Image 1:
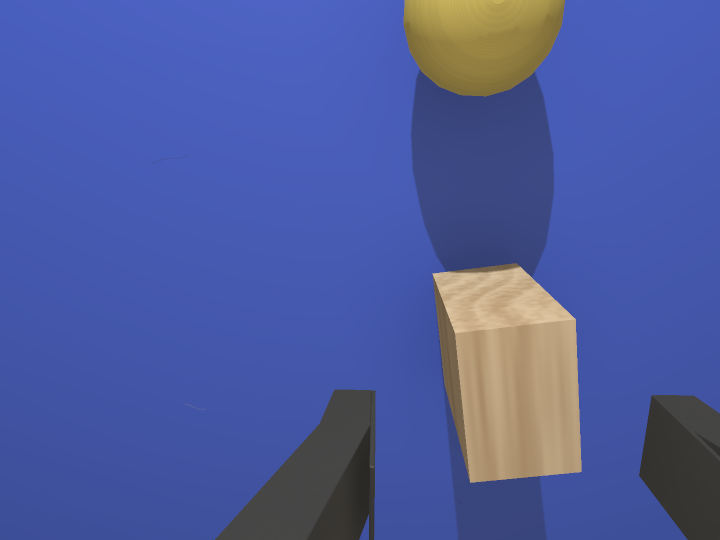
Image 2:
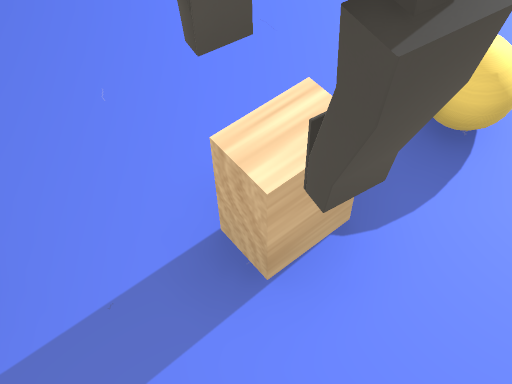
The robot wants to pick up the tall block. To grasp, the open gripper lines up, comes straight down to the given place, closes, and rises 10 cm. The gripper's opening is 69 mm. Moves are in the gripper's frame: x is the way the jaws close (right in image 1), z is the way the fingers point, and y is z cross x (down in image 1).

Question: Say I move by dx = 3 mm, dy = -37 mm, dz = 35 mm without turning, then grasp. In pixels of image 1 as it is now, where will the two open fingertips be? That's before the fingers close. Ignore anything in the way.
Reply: [387, 259] and [615, 261]

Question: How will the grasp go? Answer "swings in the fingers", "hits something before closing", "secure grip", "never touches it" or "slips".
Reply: slips

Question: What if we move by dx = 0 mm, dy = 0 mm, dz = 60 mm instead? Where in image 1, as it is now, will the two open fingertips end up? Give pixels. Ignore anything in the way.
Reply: [376, 341] and [564, 344]

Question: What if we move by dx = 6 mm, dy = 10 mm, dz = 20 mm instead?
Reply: [394, 423] and [627, 427]

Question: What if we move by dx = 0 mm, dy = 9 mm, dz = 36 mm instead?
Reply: [376, 395] and [587, 399]
